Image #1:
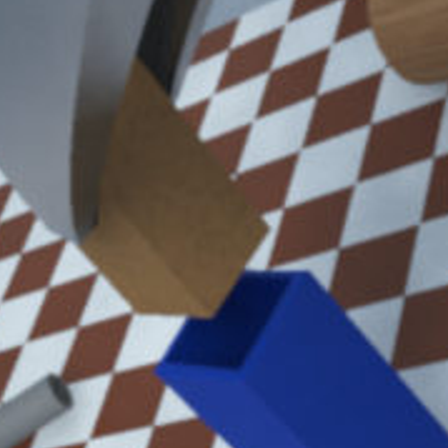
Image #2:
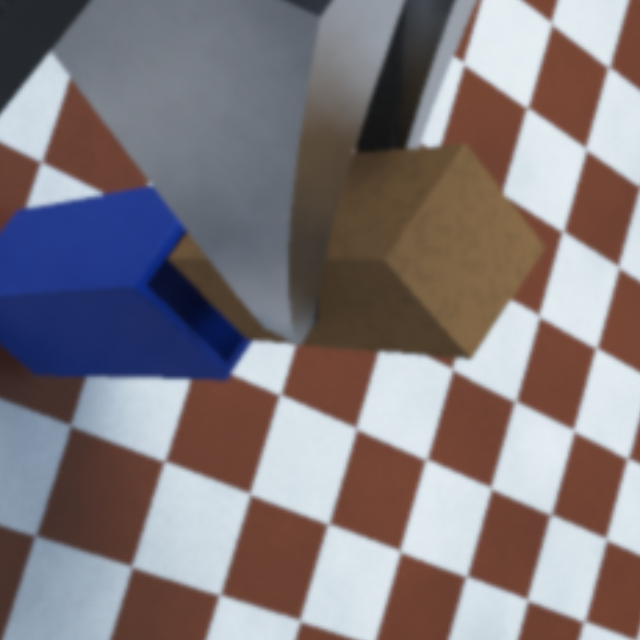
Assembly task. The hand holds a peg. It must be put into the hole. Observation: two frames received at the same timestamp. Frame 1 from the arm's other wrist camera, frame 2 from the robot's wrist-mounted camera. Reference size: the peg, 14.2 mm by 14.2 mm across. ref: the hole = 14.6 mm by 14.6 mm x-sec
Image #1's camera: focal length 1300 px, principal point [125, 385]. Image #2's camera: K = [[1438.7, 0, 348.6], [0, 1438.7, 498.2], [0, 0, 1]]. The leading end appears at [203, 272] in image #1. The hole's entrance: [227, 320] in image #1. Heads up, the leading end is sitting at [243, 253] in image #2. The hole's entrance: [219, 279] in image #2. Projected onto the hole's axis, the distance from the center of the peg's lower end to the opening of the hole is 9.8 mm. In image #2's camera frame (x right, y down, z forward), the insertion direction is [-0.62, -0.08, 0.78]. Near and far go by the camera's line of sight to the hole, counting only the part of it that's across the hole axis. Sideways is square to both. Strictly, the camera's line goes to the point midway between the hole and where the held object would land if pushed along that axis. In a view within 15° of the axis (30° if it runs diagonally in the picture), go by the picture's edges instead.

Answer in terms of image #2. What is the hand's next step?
Swing the peg's tail end 3° up in the image, pivoting on its leading end. Move the peg 2.7 mm down in the image and 2.8 mm away from the camera. Then slide it straight in.
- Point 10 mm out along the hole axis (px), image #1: [182, 272]
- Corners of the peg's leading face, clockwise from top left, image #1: [195, 232], [271, 228], [211, 317], [137, 315]
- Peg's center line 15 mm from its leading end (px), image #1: [131, 187]
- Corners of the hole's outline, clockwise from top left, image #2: [211, 192], [287, 273], [227, 363], [146, 285]
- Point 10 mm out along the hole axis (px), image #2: [266, 275]
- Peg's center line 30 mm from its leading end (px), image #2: [407, 253]
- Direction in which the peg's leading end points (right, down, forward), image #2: [-0.60, -0.13, 0.79]
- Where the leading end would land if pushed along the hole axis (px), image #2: [198, 258]
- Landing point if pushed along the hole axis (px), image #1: [248, 321]
